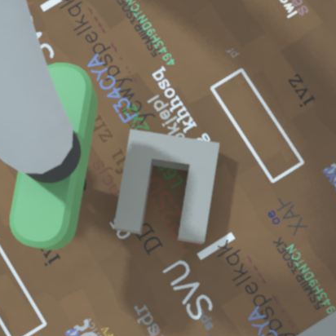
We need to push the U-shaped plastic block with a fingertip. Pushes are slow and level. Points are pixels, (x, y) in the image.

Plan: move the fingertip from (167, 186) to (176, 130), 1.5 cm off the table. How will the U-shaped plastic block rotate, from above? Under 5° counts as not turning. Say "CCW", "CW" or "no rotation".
no rotation
